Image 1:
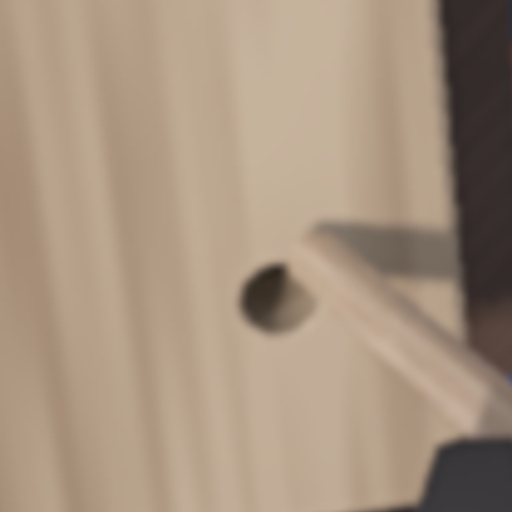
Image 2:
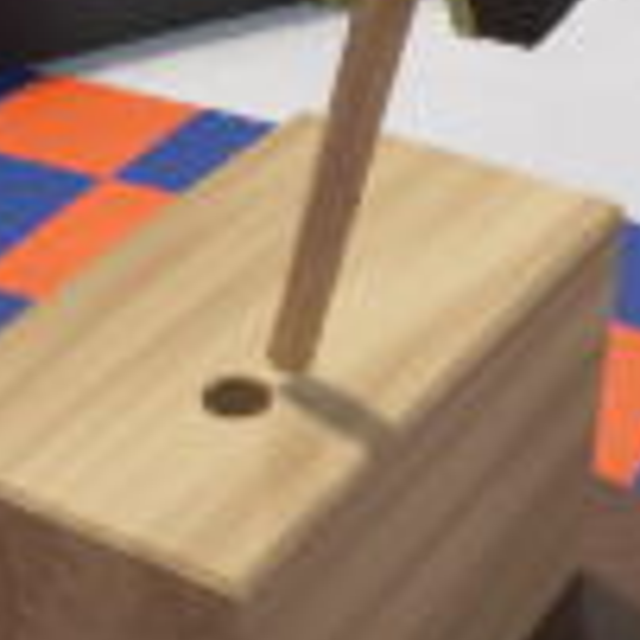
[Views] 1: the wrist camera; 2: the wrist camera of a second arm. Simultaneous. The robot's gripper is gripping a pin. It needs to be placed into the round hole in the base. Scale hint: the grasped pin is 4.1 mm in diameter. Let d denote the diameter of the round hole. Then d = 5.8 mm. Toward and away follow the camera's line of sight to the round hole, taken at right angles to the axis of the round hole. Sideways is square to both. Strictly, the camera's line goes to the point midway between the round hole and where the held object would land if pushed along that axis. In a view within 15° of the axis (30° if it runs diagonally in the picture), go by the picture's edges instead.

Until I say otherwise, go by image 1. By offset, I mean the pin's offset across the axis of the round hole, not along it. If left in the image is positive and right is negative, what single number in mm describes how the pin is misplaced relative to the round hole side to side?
-3 mm
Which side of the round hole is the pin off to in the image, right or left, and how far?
Right, 3 mm
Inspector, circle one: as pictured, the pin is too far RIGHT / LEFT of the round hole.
Right
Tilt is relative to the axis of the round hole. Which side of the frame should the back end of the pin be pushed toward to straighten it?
Left
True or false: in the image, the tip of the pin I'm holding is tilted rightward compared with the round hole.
False
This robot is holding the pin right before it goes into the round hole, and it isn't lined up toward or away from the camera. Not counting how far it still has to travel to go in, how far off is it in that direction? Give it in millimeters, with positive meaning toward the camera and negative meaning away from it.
+3 mm
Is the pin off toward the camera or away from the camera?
toward the camera
